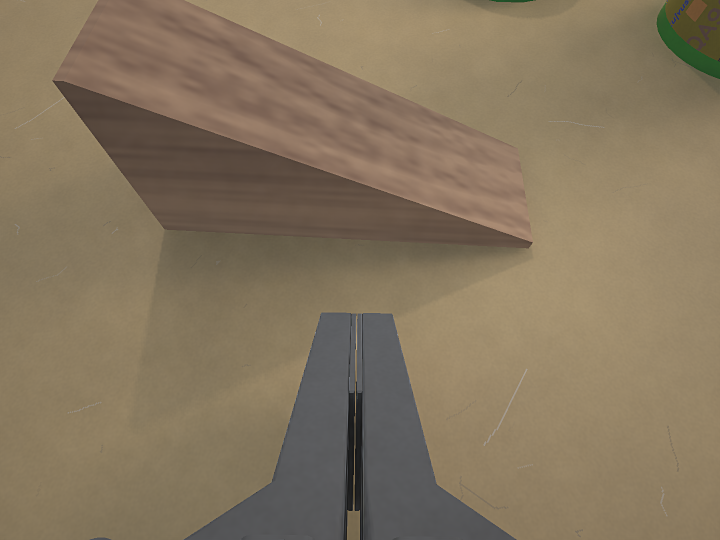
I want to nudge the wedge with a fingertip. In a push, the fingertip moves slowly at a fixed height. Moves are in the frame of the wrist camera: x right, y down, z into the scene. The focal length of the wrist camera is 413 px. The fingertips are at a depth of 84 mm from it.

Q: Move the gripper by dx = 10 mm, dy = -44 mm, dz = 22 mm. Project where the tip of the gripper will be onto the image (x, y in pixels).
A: (396, 174)

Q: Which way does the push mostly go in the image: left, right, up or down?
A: up

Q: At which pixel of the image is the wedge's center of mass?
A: (292, 148)

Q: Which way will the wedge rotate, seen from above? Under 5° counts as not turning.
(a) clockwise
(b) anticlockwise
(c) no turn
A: b
